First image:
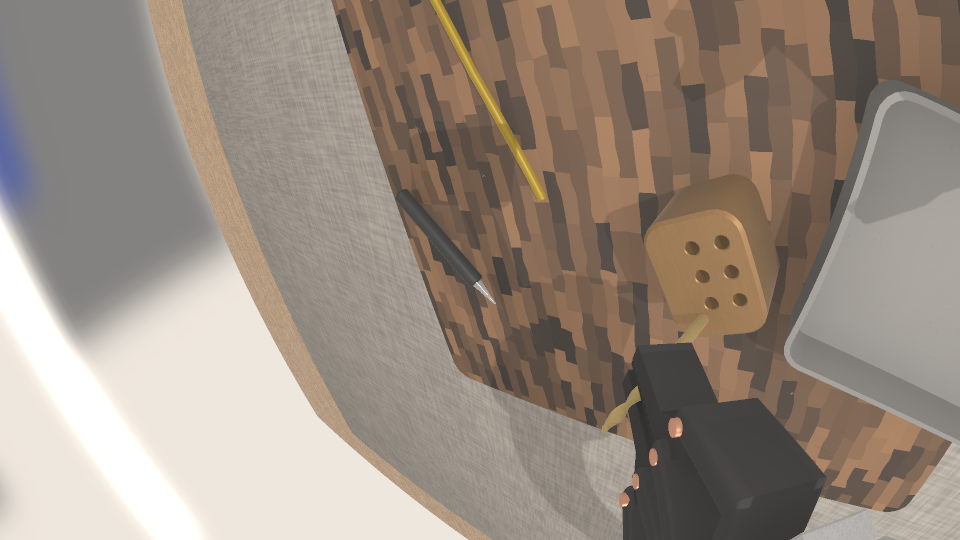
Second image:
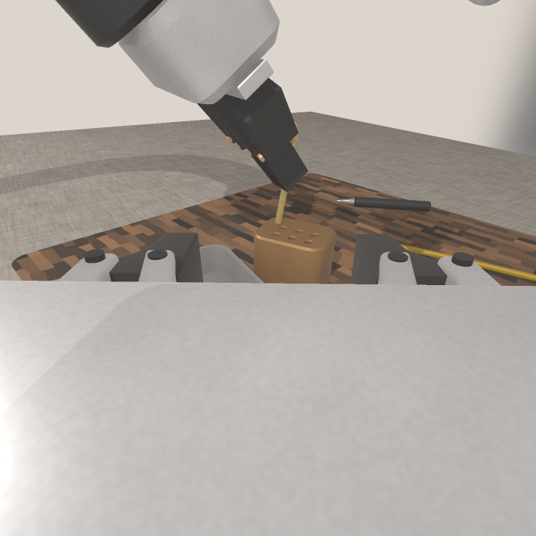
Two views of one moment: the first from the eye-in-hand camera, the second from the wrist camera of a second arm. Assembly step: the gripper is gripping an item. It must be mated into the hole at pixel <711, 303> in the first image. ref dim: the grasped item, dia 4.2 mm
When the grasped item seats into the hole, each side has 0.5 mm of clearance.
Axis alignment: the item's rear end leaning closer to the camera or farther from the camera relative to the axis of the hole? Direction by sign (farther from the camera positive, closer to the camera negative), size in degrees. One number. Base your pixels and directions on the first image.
0

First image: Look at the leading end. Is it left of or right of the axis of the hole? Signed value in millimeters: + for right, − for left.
-0.1

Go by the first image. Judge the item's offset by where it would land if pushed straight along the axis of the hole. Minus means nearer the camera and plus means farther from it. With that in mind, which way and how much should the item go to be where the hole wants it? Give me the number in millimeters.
-6.9 mm

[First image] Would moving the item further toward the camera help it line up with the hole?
Yes
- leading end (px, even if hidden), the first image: (704, 318)
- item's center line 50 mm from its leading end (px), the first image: (628, 404)
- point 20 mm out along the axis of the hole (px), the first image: (694, 338)
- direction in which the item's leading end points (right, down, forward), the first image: [0.75, -0.43, 0.50]
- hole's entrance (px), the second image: (282, 228)
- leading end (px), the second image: (277, 223)
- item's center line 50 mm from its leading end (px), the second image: (293, 145)
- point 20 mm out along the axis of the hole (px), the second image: (284, 198)
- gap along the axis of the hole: 0.4 mm
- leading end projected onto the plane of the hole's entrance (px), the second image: (277, 224)
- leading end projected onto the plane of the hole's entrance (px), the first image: (704, 317)
